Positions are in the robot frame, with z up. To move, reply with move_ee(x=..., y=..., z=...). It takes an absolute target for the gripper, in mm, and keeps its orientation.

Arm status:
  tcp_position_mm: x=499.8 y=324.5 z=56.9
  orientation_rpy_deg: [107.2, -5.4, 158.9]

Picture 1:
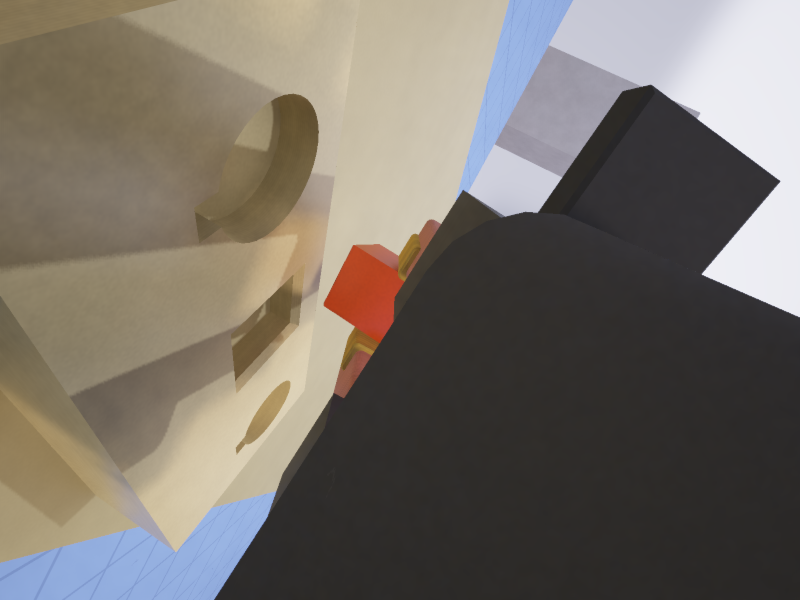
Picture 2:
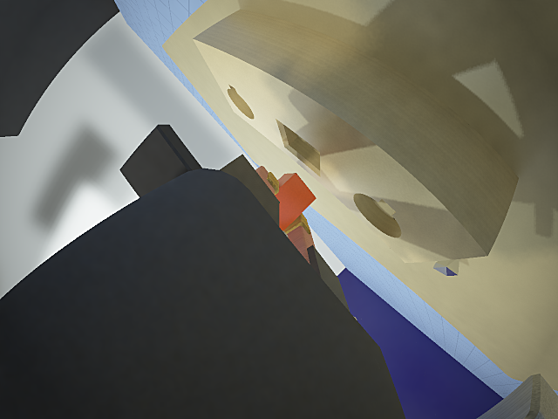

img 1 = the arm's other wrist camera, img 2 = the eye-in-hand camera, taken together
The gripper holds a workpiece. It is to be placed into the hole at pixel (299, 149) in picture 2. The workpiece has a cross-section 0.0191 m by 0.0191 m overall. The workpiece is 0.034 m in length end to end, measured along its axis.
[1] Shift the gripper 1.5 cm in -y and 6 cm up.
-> move_ee(x=499.8, y=309.5, z=116.9)
